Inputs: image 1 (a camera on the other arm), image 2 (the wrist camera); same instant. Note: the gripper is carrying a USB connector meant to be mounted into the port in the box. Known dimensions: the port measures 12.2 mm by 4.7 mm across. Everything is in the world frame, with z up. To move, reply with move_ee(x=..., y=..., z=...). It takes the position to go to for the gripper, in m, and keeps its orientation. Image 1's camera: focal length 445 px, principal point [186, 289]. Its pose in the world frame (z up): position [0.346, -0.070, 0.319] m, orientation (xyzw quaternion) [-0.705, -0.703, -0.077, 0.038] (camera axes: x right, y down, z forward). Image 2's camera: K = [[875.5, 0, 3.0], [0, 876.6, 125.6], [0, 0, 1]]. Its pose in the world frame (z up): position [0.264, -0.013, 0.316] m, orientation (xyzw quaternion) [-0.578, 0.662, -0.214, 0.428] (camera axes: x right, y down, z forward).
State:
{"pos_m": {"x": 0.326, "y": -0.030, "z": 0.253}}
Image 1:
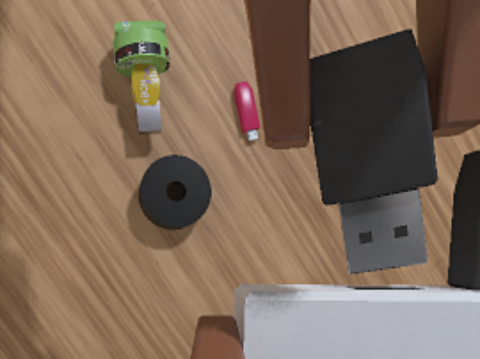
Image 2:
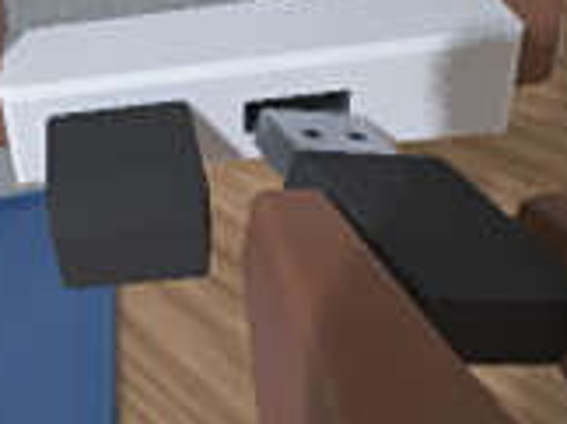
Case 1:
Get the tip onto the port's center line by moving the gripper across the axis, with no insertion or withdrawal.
move_ee(x=0.326, y=-0.030, z=0.253)
